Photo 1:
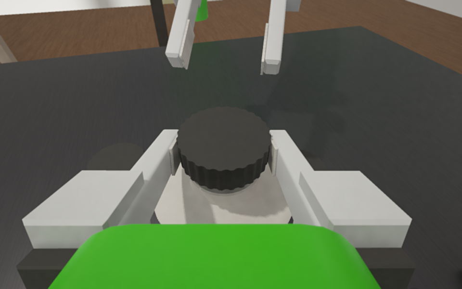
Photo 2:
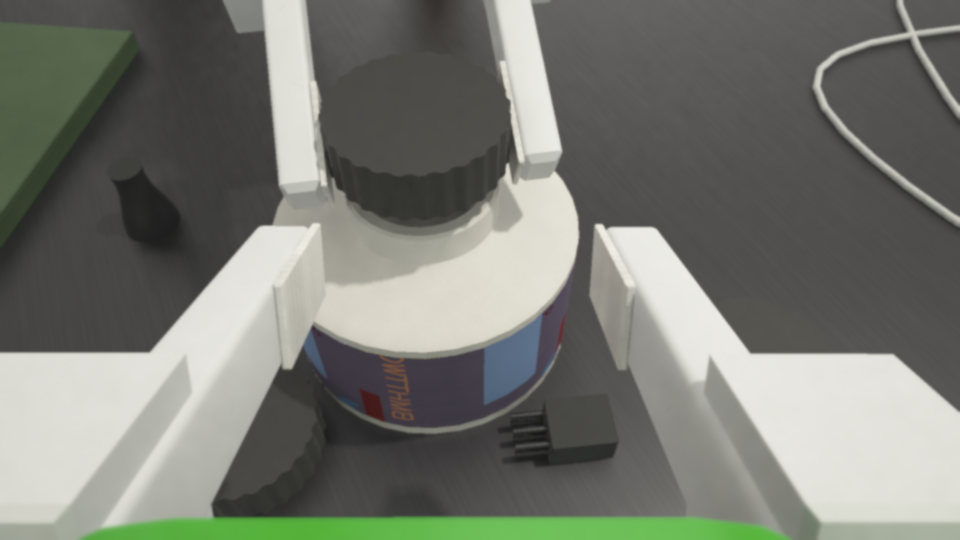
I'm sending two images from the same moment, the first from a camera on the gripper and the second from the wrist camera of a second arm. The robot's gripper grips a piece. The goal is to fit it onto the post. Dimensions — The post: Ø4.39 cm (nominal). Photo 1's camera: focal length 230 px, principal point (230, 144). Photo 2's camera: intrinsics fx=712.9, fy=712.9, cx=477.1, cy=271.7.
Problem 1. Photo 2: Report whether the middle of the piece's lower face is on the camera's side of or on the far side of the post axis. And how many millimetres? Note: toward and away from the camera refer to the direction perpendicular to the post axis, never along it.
far side, 0.6 mm
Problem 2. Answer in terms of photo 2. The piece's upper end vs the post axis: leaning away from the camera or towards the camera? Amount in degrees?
0 deg
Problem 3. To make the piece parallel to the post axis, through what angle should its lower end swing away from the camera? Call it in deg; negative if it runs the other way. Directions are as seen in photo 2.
0
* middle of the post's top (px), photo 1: (224, 163)
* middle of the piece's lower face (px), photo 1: (224, 154)
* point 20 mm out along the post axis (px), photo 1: (224, 139)
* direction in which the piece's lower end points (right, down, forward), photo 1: [-0.01, 0.71, 0.70]
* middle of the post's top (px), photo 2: (421, 179)
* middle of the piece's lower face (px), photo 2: (419, 153)
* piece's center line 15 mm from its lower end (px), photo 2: (415, 109)
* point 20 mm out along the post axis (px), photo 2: (416, 123)
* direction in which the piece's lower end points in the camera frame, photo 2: [0.00, 0.62, 0.79]
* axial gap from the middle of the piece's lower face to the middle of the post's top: 9.1 mm
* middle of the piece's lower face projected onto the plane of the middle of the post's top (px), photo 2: (421, 177)
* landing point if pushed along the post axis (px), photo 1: (224, 164)
